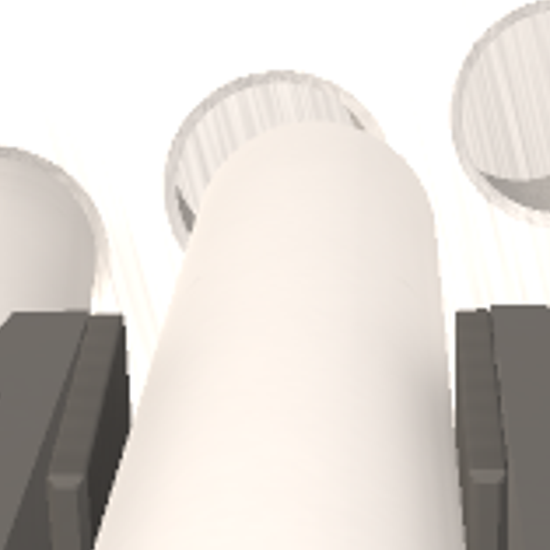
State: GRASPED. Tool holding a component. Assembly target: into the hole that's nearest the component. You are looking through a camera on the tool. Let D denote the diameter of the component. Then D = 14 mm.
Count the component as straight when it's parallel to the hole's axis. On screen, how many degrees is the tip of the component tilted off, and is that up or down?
6°, up
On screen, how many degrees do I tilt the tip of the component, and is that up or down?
6°, down
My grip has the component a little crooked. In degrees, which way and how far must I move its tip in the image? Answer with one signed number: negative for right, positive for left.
6°
